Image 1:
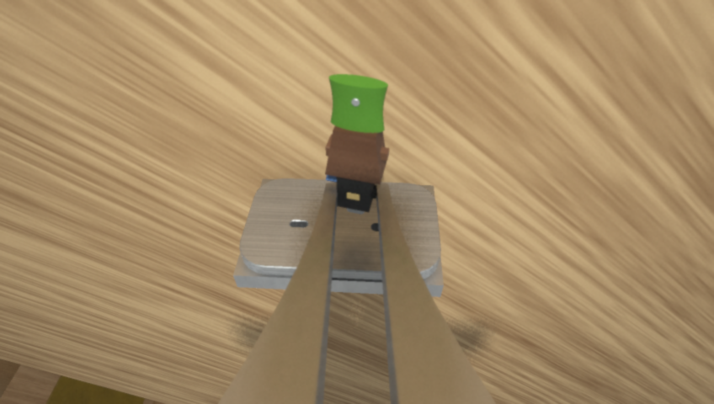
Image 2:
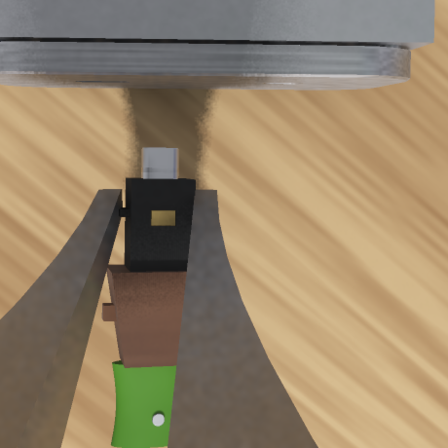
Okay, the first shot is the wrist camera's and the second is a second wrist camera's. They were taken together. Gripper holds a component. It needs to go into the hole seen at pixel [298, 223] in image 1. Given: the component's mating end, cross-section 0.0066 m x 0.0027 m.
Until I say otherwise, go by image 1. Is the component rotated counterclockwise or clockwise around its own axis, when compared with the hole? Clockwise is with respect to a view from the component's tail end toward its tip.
Clockwise

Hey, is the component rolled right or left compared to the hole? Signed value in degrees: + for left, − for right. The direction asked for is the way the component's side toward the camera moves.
10

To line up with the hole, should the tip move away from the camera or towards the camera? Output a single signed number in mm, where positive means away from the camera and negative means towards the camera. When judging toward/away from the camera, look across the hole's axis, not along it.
6.1

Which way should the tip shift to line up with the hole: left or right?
Left

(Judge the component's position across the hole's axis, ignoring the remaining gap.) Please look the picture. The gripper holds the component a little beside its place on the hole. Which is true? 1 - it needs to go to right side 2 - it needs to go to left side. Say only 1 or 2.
2

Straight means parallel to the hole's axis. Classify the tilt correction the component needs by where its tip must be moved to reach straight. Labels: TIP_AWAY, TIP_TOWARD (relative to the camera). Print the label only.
TIP_TOWARD

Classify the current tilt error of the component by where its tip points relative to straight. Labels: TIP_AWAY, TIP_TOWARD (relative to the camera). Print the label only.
TIP_AWAY
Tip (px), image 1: (355, 210)
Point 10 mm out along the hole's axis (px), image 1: (296, 205)
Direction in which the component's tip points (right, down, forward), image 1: [-0.01, 0.66, 0.75]
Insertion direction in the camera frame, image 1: [0.00, 0.69, 0.73]
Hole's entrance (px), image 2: (282, 83)
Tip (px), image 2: (160, 147)
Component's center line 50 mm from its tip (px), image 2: (155, 426)
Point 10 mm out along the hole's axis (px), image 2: (281, 138)
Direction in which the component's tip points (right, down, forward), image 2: [0.02, -1.00, -0.03]
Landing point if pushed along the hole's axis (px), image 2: (160, 81)
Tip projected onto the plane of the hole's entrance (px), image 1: (355, 231)
